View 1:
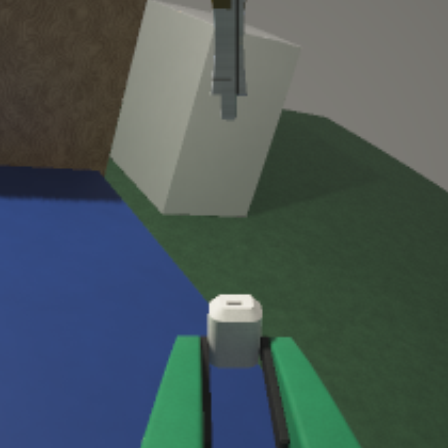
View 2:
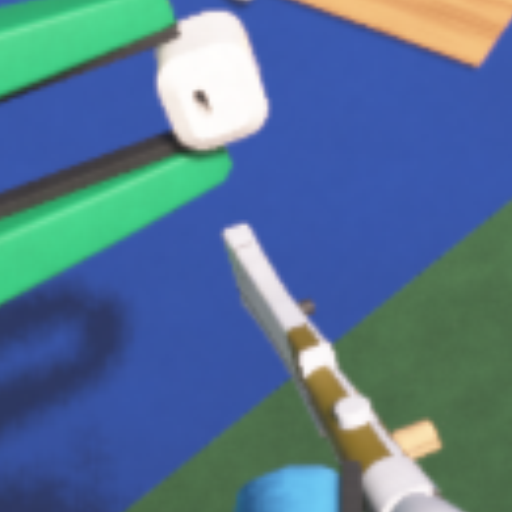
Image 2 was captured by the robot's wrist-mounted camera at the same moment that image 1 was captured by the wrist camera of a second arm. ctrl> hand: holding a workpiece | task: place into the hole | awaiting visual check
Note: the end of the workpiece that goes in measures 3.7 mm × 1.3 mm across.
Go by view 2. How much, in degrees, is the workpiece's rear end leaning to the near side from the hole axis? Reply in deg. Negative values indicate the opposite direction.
2
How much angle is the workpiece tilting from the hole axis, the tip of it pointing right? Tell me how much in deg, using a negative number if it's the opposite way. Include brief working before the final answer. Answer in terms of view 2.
Tip at [230, 242]
30 mm back along its center line: [328, 395]
If it were straight, that would be at [256, 423]
The difference has a component of 75.7 px right
At about 13.25 px/mm, that's 75.7 / 13.25 = 5.7 mm
Its rear end leans asin(5.7 / 30) = 11° that way, so its tip points left
=> -11
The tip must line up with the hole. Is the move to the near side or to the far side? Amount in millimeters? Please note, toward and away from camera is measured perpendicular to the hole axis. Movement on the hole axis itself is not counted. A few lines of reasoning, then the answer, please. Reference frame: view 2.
View 2: tip at [230, 242], hole at [202, 104]
View 1: tip at [228, 120], hole at [234, 303]
Let g be the gap along the axis, d the offset away from view 2's camera, and s the offset to the right in view 2
s ≈ 1.1 mm
In view 2 it looks 13.4 mm out along the axis: 0.37 g + 0.93 d - 0.01 s = 13.4
In view 1 it looks 40.1 mm out along the axis: 0.88 g - 0.06 d + 0.48 s = 40.1
Solving: g = 44.7 mm, d = -3.4 mm
=> 3.4 mm to the far side
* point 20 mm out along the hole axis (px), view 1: [238, 227]
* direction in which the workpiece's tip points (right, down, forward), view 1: [0.00, 0.97, 0.23]
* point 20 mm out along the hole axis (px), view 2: [210, 168]
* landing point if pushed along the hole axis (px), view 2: [207, 79]
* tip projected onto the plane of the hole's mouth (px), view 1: [222, 299]
